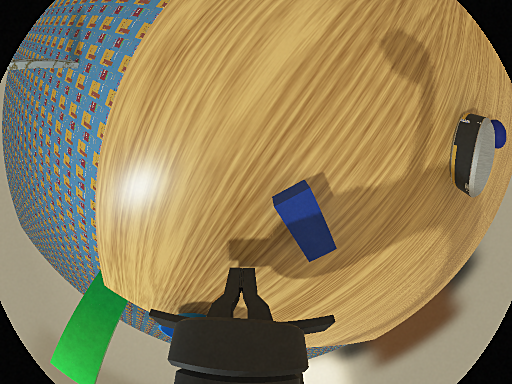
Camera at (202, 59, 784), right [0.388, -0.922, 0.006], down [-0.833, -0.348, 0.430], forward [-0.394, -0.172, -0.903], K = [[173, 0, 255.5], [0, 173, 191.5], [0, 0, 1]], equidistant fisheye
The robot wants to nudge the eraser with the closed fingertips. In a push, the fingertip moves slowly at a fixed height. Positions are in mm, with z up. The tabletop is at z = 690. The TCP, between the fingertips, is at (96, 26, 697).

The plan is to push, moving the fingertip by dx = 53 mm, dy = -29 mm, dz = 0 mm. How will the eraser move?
It slides, and turns counterclockwise by about 30° (seen from above).

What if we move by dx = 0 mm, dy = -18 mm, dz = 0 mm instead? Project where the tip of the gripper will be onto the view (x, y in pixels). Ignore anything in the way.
(263, 276)

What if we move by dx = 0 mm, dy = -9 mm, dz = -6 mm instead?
(253, 268)

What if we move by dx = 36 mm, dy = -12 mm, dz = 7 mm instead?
(277, 252)

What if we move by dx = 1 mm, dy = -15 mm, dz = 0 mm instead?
(260, 275)
